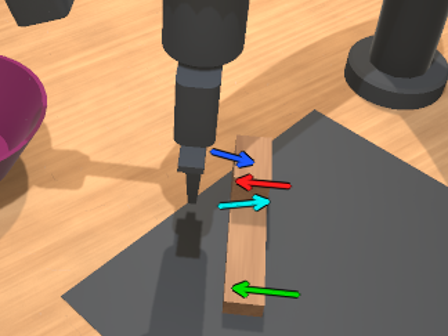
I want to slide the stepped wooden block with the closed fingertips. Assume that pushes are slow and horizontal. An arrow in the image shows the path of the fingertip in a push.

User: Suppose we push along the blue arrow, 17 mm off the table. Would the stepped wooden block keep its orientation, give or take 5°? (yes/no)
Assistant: no
